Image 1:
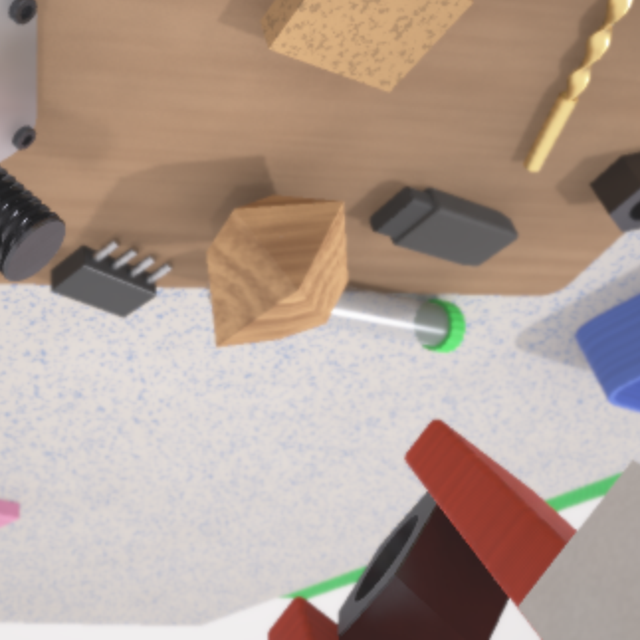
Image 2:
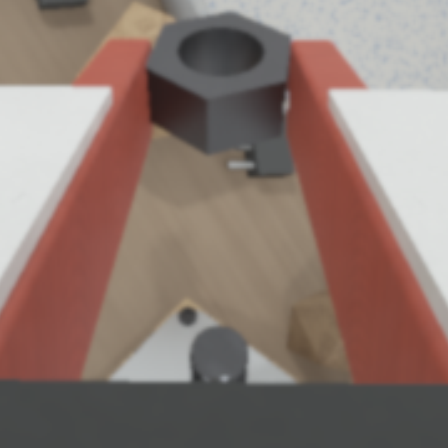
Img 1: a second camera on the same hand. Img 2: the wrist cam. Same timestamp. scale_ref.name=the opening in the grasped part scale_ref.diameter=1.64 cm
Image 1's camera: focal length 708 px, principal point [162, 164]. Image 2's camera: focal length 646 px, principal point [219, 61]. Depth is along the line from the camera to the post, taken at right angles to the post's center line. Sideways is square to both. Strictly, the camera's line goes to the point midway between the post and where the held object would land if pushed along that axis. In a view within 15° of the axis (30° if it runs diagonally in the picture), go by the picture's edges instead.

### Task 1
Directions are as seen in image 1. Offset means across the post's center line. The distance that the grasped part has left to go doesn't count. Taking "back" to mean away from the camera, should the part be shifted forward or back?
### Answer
forward
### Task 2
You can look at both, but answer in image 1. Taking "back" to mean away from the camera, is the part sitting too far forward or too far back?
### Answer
too far back
